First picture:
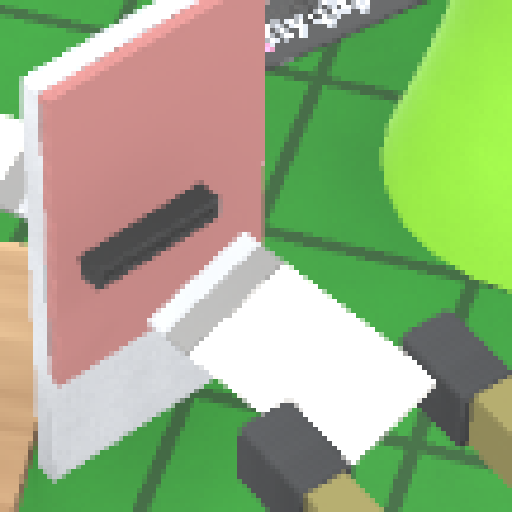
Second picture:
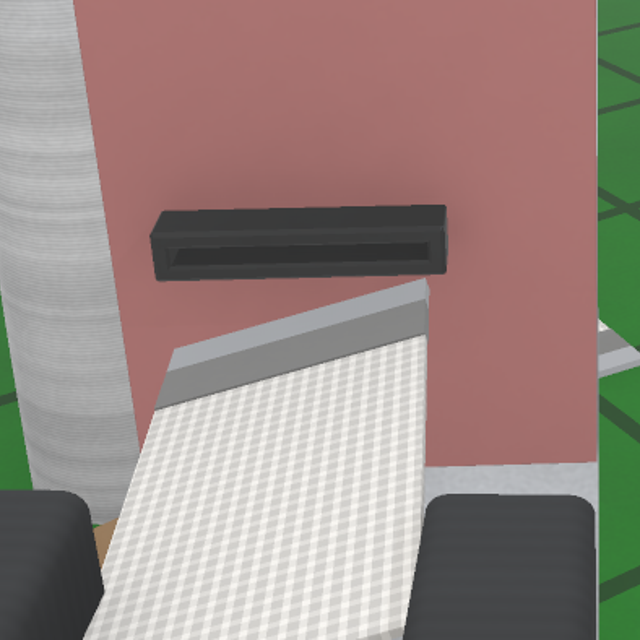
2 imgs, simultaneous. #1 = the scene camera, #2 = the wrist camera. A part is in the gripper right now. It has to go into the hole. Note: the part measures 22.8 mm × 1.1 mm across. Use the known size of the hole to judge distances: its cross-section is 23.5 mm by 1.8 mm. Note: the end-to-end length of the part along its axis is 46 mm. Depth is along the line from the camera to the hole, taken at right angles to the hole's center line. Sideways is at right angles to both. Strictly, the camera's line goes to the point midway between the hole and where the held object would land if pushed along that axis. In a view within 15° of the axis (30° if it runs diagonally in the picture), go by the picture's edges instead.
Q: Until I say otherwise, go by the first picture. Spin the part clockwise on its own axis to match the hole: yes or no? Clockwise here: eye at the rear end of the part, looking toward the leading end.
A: yes
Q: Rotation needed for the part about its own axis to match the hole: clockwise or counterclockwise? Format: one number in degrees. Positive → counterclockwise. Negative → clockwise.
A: -15
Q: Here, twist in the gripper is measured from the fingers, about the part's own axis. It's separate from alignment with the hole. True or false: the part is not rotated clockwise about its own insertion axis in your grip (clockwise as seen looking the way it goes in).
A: True
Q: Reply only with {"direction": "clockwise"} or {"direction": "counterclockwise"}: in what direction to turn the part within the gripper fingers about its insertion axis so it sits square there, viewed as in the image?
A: {"direction": "clockwise"}
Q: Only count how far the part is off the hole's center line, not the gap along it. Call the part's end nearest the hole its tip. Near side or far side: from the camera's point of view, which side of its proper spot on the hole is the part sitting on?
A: Far side
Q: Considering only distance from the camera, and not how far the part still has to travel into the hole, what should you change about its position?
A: Move it closer to the camera
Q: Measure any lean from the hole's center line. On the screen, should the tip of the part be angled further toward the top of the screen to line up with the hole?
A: Yes
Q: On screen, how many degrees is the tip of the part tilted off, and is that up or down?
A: 3°, down
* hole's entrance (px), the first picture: x=160, y=245
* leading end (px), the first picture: x=196, y=277
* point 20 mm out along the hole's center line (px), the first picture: x=237, y=313
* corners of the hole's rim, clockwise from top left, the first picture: x=105, y=274, x=213, y=208, x=213, y=216, x=105, y=282
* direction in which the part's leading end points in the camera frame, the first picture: [-0.65, -0.48, 0.59]
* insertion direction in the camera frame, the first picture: [-0.62, -0.52, 0.59]
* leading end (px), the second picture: x=301, y=318
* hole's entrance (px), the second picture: x=298, y=255
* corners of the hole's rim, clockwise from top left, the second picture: x=168, y=250, x=427, y=243, x=428, y=261, x=170, y=267
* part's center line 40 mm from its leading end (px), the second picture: x=246, y=616
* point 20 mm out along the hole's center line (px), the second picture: x=265, y=370
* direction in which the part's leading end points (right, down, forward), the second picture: [-0.09, -0.38, 0.92]
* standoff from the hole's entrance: 8.1 mm
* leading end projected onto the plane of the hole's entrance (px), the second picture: x=313, y=275
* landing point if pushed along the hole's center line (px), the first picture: x=165, y=250
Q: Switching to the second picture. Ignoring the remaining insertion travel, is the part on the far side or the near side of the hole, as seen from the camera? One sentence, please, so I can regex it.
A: It is on the far side.
